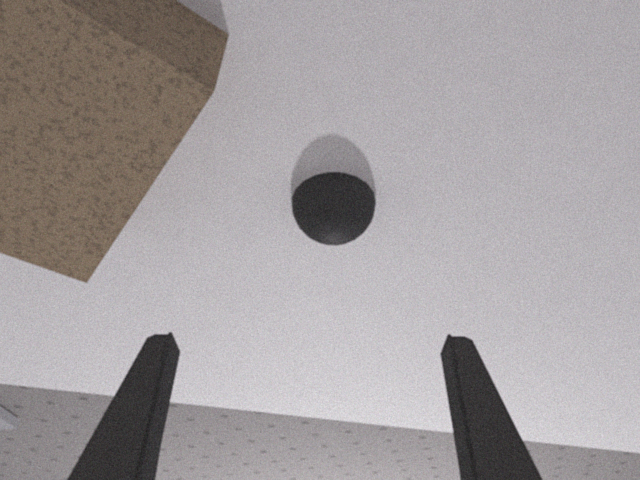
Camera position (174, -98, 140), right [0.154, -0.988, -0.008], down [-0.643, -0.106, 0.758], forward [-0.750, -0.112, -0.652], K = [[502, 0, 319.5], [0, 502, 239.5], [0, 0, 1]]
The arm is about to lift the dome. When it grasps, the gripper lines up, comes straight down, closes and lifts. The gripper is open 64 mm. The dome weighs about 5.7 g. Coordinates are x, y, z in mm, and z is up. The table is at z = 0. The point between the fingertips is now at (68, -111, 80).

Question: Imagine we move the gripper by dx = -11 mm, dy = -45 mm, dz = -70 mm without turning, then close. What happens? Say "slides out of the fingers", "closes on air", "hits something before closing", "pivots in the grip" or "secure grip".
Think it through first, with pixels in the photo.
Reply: Open fingertips: (343, 193) and (523, 194)
Their height above the table: 10 mm
Way in: a finger hits the dome at (340, 205).
Answer: hits something before closing

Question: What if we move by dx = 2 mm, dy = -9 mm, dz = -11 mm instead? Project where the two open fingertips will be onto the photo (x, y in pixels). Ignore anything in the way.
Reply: (221, 301) and (473, 302)

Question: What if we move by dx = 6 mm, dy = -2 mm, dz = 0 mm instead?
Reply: (183, 329) and (459, 331)

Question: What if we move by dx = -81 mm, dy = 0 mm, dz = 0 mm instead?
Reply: (190, 452) and (367, 453)

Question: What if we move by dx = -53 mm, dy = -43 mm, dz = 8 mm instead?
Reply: (318, 456) and (519, 458)

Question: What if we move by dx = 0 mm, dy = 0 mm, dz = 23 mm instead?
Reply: (155, 440) and (460, 442)

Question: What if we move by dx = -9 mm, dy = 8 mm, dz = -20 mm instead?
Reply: (162, 289) and (392, 291)

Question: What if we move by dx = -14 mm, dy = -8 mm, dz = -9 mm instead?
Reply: (217, 340) and (450, 341)

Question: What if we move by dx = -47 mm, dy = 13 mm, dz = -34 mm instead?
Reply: (166, 318) and (347, 319)
